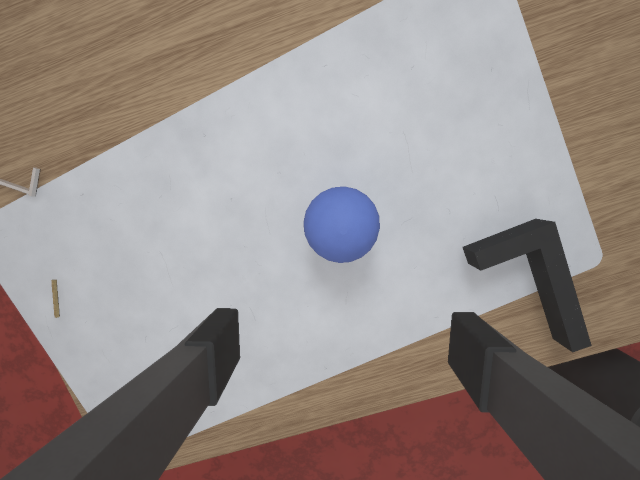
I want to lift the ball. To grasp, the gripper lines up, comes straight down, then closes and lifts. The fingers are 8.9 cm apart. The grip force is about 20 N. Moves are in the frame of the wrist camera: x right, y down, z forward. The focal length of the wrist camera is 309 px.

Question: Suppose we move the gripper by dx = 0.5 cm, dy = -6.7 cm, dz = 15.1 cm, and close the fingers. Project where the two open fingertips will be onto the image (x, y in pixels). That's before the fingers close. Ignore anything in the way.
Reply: (287, 210) and (385, 211)

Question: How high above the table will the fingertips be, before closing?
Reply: 3.6 cm

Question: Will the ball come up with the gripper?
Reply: Yes.

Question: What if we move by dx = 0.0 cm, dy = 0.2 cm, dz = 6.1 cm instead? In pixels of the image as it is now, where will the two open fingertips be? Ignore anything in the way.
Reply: (264, 308) and (408, 310)

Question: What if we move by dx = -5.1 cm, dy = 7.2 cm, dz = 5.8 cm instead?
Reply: (180, 422) and (325, 426)

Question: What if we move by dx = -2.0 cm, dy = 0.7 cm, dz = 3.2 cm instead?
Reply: (218, 328) and (386, 331)

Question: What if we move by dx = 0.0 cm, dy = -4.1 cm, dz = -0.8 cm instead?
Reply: (234, 239) and (457, 242)

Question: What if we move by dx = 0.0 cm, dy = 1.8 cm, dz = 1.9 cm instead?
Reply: (249, 359) and (433, 363)

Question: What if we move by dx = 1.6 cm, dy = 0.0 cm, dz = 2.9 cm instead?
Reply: (285, 317) and (456, 320)

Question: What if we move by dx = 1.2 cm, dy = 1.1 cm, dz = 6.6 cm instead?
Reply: (284, 319) and (424, 322)

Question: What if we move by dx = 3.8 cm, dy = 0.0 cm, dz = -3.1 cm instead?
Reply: (330, 363) and (608, 369)
